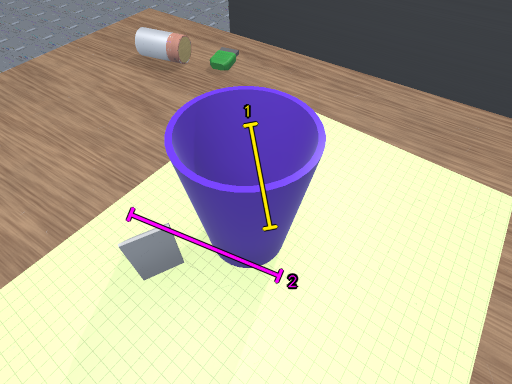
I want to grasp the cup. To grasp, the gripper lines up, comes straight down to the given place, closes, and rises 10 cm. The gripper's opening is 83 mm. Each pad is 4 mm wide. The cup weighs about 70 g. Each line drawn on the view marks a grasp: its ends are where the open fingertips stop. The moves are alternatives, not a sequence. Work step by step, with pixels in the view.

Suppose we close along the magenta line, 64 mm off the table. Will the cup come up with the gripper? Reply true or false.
Open fingertips: [130, 214] and [279, 275]
Way in: clear.
Between the pads: nothing. They close 7 mm to the side of it.
Answer: false

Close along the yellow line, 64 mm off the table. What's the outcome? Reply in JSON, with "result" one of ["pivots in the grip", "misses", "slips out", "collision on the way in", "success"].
Open fingertips: [250, 124] and [270, 227]
Way in: a finger hits the cup at [278, 183].
Answer: {"result": "collision on the way in"}
